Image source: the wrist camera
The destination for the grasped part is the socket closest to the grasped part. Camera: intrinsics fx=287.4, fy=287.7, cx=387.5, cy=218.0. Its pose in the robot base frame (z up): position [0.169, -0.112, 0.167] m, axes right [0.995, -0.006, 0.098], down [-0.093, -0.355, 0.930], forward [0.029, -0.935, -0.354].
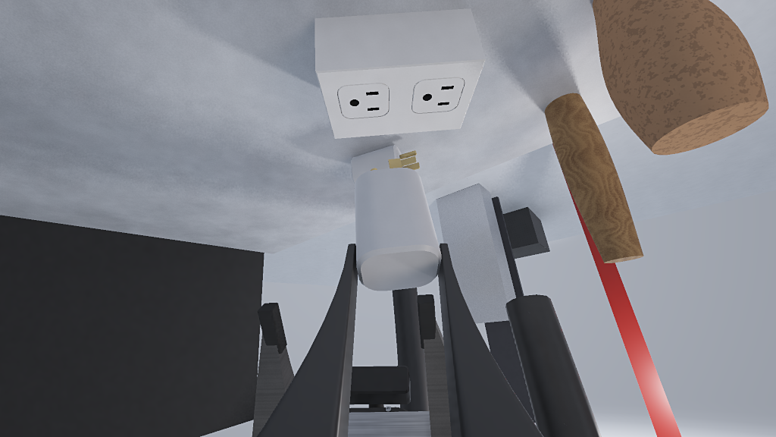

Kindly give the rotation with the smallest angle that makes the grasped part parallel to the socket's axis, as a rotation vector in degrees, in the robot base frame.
[22, 0, 0]
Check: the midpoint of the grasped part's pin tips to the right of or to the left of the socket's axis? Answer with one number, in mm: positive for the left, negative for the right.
-8.0
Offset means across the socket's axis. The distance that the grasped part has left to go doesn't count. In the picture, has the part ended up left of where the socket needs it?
No
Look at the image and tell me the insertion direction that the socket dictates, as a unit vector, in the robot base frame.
[0.00, 0.00, -1.00]
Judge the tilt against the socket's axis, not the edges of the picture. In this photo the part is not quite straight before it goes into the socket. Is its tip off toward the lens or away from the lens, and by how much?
Away from the lens, 22°
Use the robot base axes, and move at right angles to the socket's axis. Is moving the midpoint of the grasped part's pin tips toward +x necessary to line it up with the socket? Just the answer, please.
no
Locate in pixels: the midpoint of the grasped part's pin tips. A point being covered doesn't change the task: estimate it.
(385, 170)
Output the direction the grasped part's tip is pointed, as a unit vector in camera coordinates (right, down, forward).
[-0.10, -0.73, 0.67]
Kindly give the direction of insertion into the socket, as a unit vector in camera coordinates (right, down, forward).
[-0.10, -0.93, 0.35]
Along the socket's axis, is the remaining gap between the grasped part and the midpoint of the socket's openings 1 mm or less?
no
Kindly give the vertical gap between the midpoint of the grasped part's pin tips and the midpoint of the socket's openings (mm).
46.6 mm
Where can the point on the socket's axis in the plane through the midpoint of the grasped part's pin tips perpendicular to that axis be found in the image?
(370, 170)
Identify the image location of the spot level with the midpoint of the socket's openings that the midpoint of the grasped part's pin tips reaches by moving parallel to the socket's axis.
(377, 102)
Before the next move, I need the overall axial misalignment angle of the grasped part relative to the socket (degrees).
22°
